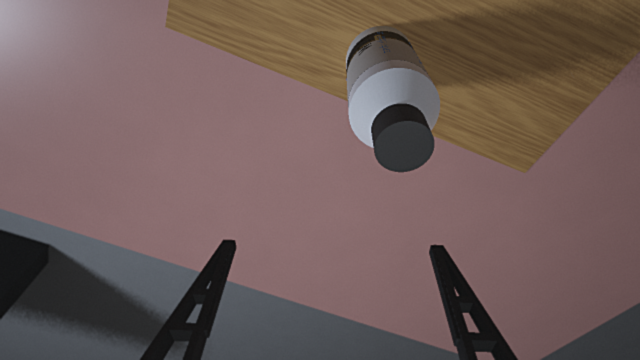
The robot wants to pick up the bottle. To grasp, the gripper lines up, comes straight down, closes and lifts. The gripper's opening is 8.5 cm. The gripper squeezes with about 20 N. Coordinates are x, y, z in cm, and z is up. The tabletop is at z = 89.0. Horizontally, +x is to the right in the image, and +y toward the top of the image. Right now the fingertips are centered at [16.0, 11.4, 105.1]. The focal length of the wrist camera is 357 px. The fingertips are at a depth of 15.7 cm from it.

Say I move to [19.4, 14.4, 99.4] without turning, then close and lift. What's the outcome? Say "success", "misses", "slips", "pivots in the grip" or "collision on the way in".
success

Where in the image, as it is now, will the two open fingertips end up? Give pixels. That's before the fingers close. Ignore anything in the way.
[318, 125] and [484, 127]

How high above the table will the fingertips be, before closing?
10.4 cm

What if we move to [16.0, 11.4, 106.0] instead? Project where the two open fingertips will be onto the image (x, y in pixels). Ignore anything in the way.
[231, 258] and [433, 263]

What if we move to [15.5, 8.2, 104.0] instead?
[239, 269] and [402, 274]

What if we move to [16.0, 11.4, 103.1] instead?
[244, 212] and [419, 216]

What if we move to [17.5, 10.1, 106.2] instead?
[268, 282] and [463, 288]

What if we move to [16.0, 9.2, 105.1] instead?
[242, 275] and [420, 280]

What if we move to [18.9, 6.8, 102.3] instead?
[307, 265] and [455, 269]

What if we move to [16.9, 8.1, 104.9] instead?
[264, 287] and [435, 292]
